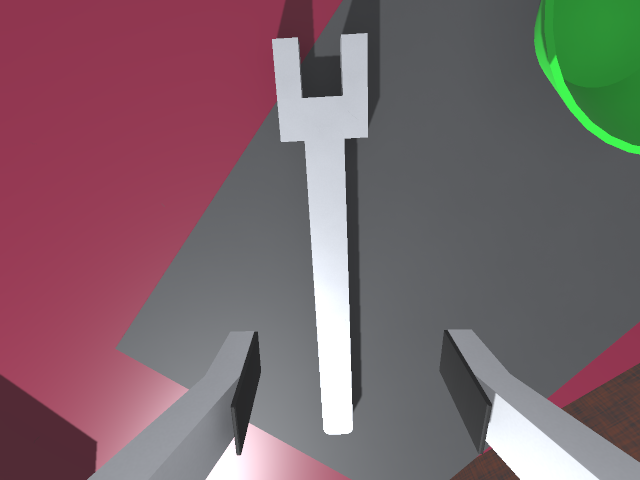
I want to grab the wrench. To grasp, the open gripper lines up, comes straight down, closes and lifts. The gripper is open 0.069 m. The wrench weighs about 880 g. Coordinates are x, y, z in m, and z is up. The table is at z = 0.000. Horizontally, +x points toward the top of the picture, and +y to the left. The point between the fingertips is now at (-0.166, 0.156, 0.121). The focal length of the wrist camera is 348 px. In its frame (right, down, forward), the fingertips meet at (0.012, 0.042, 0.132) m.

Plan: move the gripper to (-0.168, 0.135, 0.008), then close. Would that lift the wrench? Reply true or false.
false

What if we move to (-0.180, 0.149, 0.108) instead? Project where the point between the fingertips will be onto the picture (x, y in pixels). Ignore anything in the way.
(364, 358)
